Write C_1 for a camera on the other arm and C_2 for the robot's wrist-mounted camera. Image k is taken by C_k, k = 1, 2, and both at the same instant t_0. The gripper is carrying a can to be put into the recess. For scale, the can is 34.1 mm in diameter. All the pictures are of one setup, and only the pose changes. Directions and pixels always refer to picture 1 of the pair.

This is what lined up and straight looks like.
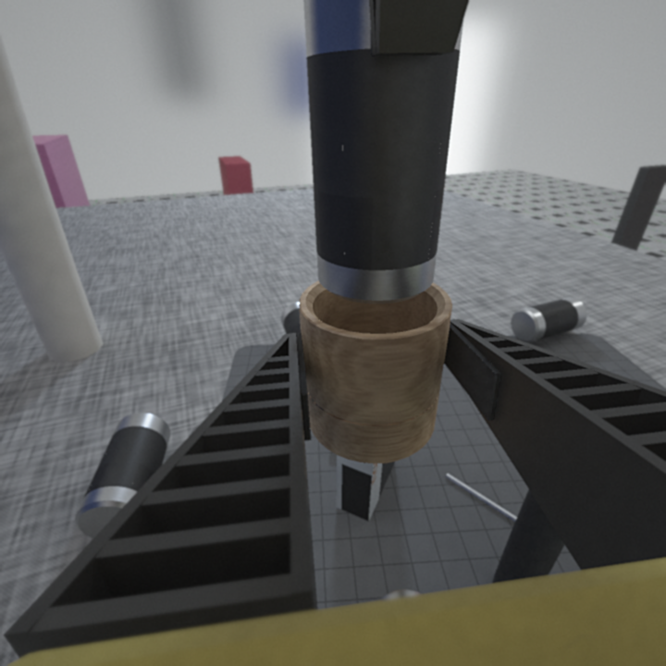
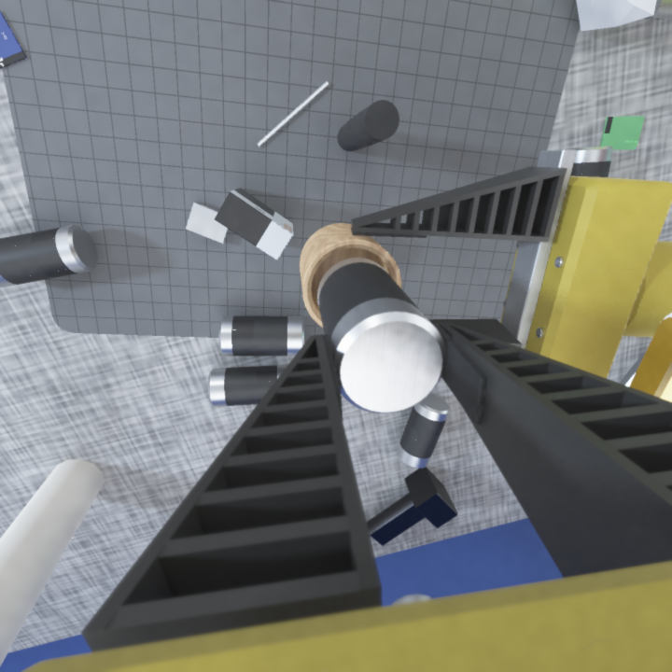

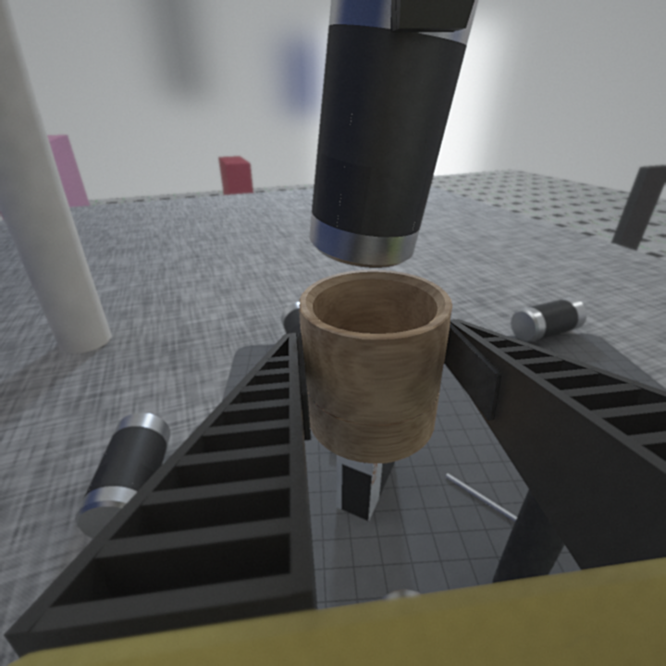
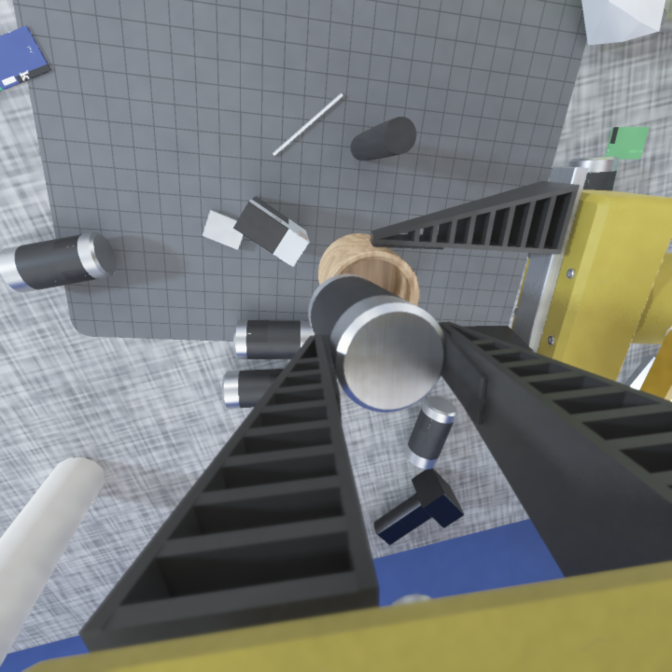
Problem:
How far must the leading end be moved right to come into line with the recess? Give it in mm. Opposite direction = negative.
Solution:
5

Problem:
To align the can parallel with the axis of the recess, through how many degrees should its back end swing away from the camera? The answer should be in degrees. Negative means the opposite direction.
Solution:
2.4

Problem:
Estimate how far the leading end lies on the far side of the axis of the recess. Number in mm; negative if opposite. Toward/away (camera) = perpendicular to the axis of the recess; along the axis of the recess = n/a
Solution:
15

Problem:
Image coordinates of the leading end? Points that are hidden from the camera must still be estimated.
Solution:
(360, 247)

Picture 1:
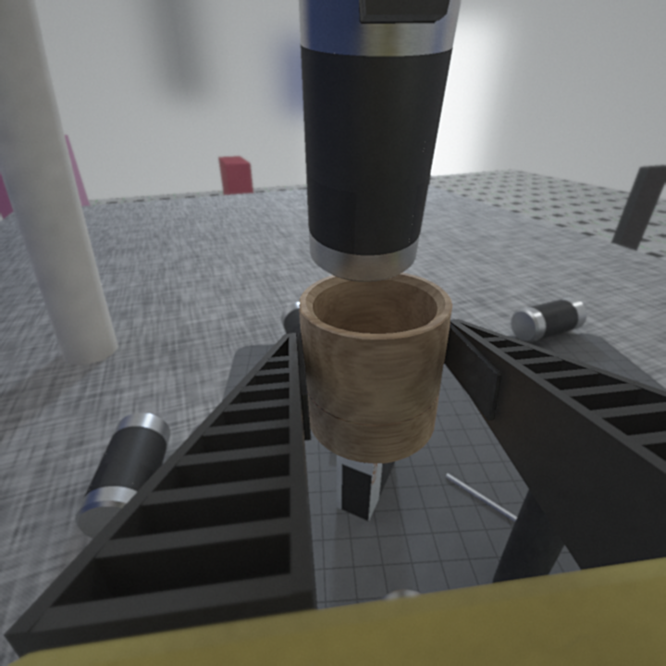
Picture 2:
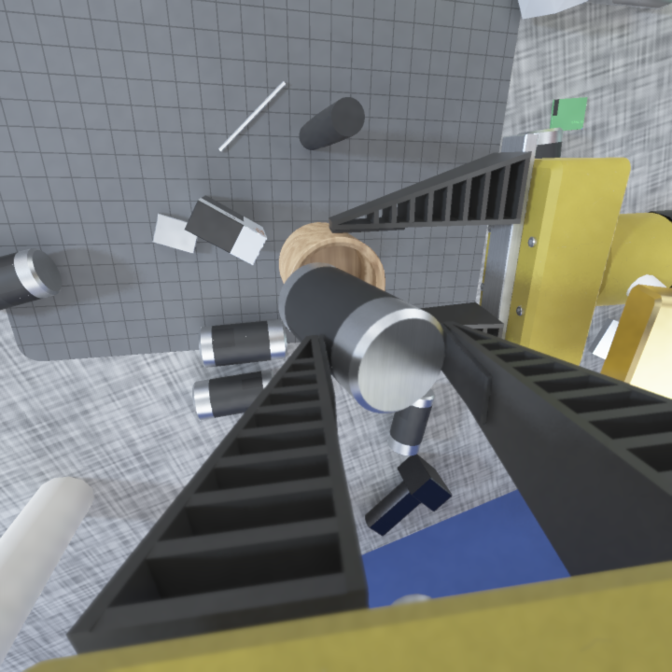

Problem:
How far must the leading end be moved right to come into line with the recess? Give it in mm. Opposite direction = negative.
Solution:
4

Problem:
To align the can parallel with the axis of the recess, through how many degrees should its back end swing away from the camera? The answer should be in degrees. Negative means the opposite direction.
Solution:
12.0

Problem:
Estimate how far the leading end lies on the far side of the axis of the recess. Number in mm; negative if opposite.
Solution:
13

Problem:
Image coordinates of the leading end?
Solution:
(362, 254)

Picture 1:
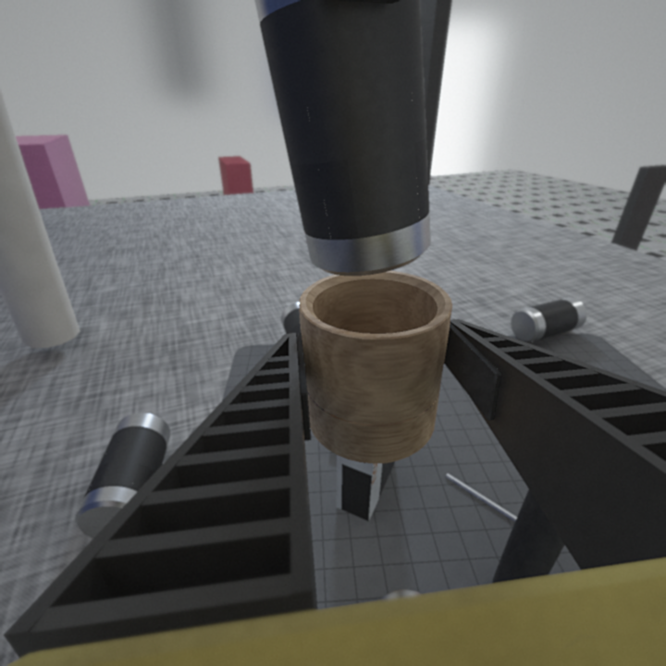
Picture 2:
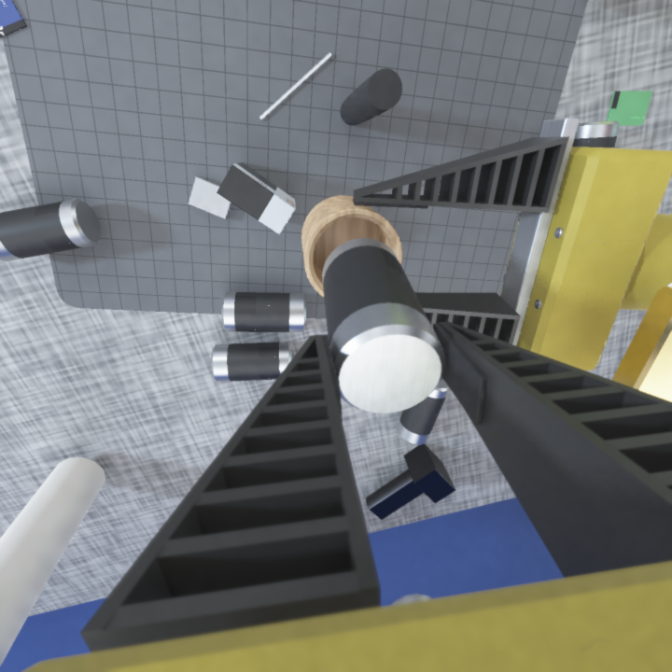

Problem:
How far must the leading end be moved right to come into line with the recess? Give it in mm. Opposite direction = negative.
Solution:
2

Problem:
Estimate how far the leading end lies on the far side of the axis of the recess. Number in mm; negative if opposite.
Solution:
-1

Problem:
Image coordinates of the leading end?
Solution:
(369, 254)

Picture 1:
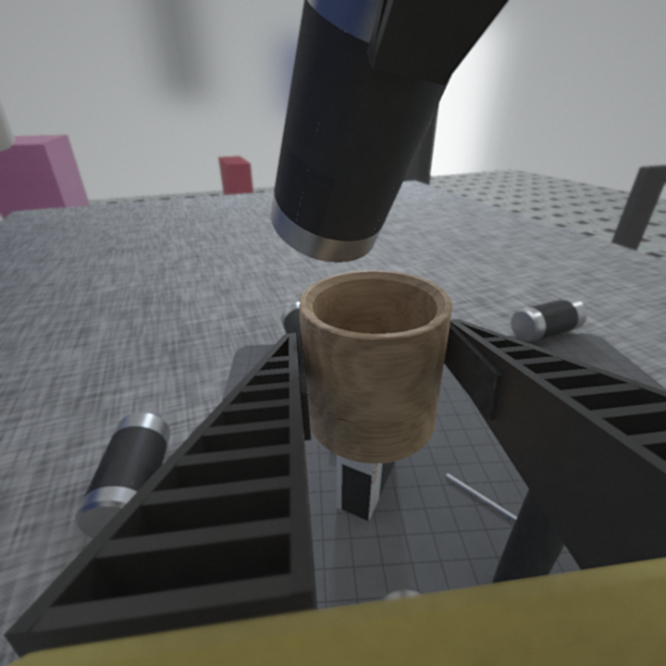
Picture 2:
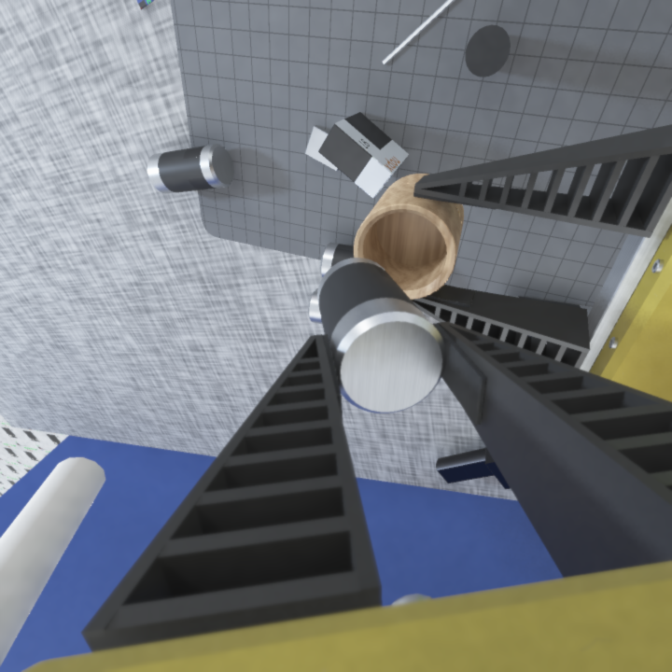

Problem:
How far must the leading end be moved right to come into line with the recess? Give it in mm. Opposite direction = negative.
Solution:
16

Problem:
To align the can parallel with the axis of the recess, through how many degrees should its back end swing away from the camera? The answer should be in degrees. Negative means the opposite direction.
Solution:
22.9

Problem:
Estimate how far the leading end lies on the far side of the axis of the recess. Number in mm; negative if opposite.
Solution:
15

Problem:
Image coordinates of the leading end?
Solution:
(323, 227)
